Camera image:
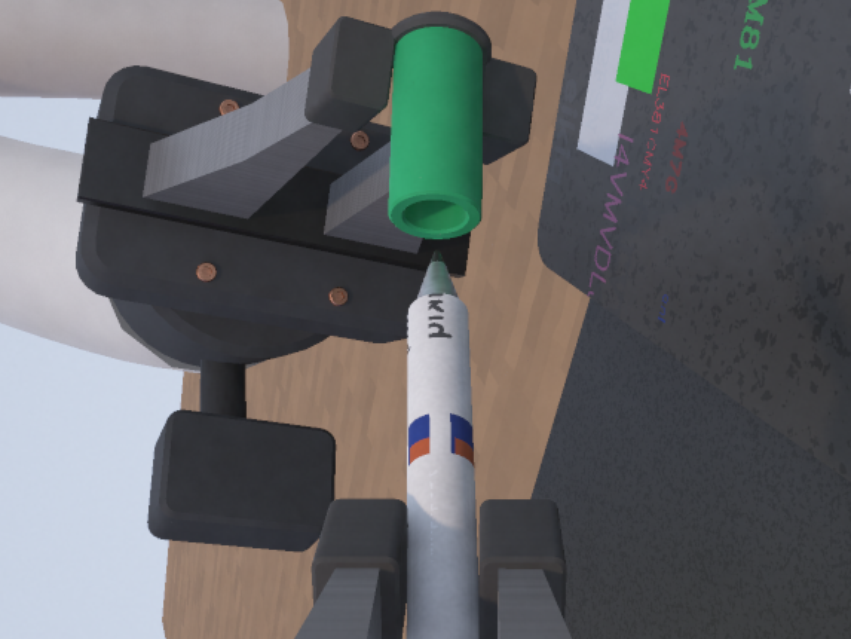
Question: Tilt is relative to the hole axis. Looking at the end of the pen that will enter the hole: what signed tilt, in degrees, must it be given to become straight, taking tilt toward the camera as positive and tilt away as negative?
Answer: 17°
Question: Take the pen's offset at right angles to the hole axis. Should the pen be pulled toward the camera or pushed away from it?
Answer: pulled
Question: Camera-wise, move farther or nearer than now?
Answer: Nearer
